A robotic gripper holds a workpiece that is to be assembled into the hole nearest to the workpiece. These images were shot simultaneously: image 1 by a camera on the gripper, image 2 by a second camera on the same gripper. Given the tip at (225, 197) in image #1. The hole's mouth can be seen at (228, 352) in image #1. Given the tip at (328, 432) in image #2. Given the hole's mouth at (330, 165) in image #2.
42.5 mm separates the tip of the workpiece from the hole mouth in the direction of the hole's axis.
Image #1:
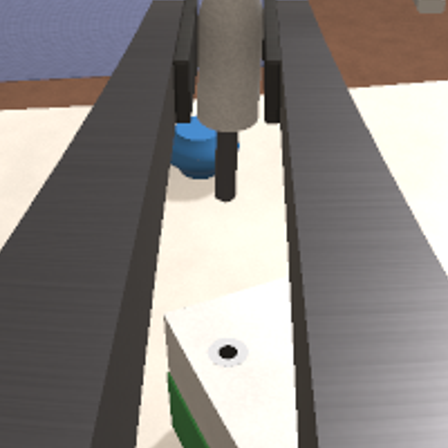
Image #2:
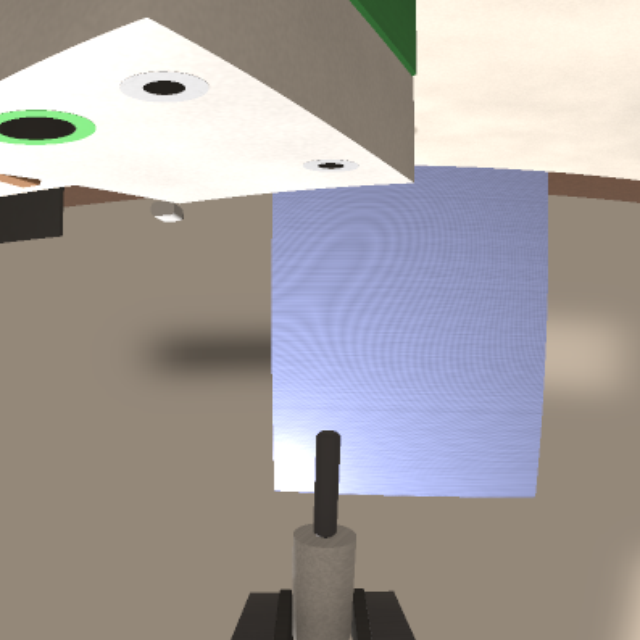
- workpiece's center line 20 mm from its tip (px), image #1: (228, 106)
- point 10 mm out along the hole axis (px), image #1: (227, 320)
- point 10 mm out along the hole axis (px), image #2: (330, 227)
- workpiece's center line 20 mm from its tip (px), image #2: (324, 545)
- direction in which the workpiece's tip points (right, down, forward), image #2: [0.05, -0.99, -0.15]
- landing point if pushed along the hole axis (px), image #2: (330, 166)
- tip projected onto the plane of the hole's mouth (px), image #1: (228, 350)
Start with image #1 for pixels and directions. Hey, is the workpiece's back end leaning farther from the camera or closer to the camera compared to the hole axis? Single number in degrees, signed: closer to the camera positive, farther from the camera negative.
0
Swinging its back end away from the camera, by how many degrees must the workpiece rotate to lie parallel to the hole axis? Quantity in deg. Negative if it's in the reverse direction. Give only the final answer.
0
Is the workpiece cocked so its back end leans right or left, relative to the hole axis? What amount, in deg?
2 degrees right
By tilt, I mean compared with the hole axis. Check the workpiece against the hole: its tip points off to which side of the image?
Left
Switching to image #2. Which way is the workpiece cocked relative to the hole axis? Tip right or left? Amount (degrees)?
2 degrees right
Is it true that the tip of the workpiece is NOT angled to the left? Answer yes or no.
yes
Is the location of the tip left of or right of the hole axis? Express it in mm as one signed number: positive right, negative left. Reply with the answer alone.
-0.1
